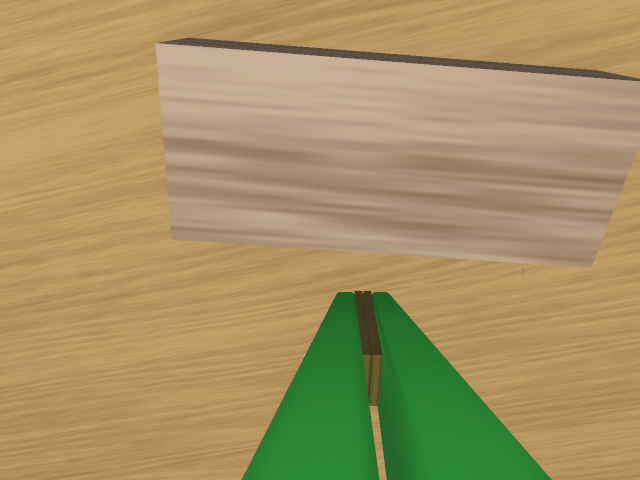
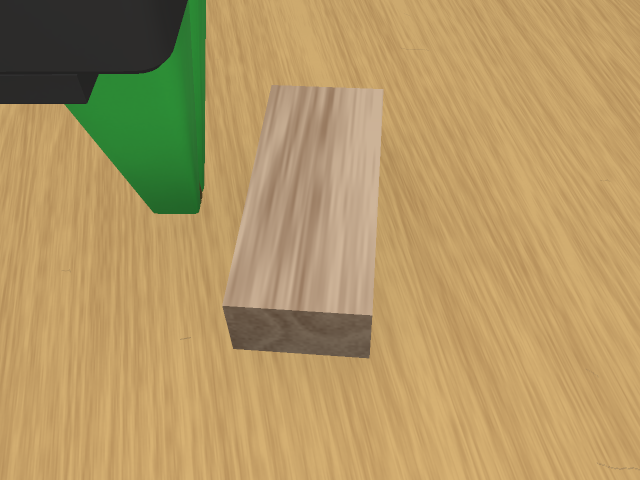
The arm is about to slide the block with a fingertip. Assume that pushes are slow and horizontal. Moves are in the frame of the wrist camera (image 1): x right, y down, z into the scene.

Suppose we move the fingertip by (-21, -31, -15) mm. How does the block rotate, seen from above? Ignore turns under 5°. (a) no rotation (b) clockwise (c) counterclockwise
b
